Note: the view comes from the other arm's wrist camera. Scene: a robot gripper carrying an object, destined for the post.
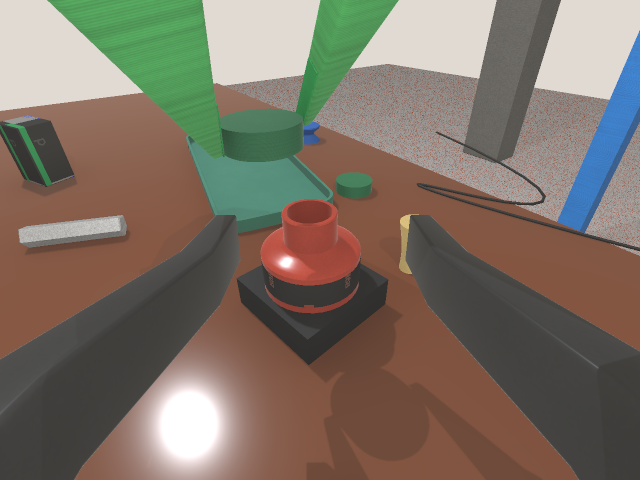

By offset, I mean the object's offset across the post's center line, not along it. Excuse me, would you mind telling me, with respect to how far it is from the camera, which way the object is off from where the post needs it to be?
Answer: Too near the camera
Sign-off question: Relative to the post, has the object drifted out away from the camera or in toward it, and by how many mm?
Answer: In toward the camera, 8.1 mm
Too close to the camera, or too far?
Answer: Too close.
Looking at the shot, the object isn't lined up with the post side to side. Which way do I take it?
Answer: Right
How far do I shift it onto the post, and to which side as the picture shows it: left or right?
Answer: 18.9 mm to the right
